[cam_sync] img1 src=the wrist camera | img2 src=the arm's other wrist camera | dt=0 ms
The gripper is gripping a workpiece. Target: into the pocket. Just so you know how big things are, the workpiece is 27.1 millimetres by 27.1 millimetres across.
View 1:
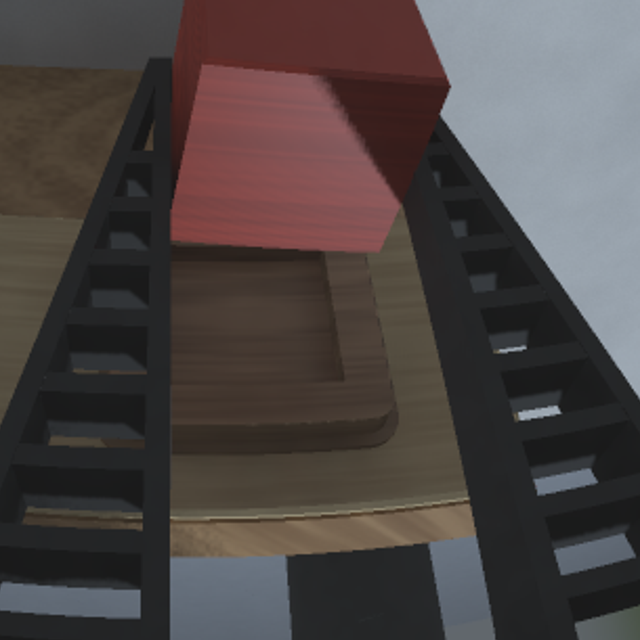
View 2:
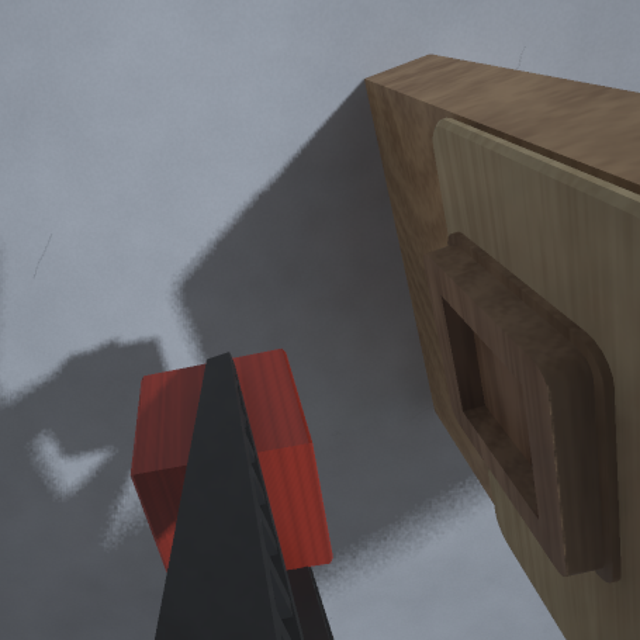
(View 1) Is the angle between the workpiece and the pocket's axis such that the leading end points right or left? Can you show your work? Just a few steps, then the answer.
Leading end at (264, 175)
20 mm back along its center line: (298, 59)
If it were straight, that would be at (279, 59)
The difference has a component of 18.6 px right
At about 8.25 px/mm, that's 18.6 / 8.25 = 2.3 mm
Its back end leans asin(2.3 / 20) = 7° that way, so its leading end points left
Answer: left
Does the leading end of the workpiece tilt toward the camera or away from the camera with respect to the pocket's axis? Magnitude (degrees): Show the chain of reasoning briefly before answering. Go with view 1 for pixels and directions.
Leading end at (264, 175)
20 mm back along its center line: (298, 59)
If it were straight, that would be at (279, 59)
The difference has a component of 2.7 px away from the camera
At about 4.97 px/mm, that's 2.7 / 4.97 = 0.5 mm
Its back end leans asin(0.5 / 20) = 1° that way, so its leading end points toward the camera
Answer: 1° toward
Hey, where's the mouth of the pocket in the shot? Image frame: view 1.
(246, 311)
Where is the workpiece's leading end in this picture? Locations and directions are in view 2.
(308, 449)
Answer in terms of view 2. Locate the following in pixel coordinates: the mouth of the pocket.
(486, 400)
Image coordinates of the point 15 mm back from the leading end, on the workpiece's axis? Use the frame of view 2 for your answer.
(227, 463)
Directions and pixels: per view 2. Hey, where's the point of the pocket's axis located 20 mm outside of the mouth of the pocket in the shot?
(371, 432)
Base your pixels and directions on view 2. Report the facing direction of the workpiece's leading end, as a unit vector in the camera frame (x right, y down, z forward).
[0.97, -0.21, -0.12]
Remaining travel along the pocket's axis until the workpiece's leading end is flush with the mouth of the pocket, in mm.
31.5 mm
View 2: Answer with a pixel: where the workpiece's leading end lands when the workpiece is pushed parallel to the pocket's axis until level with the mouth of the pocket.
(486, 400)
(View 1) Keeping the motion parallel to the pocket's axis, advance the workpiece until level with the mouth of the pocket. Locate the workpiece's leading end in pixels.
(245, 309)
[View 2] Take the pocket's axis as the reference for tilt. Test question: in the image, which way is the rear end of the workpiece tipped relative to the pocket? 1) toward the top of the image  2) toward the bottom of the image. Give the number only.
1
